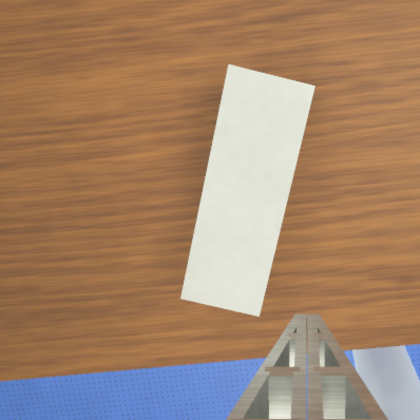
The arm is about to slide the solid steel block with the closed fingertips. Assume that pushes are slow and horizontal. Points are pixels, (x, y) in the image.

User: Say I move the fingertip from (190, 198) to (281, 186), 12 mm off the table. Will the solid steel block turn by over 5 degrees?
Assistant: Yes
